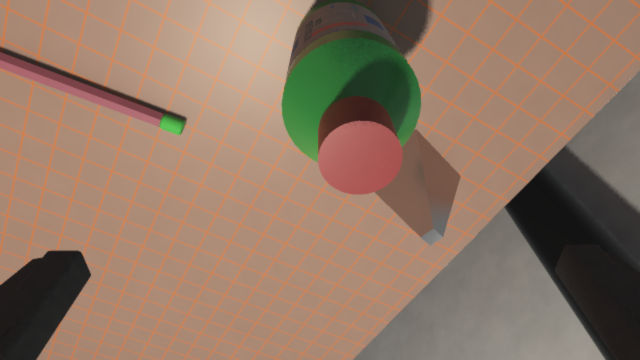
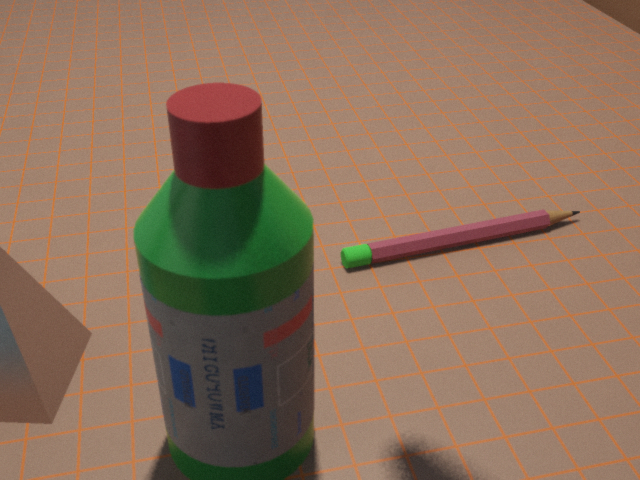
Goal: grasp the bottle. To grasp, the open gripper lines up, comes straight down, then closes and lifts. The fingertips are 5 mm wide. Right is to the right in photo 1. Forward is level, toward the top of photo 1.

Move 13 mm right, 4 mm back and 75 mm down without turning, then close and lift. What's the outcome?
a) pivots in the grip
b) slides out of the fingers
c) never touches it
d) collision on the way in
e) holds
e
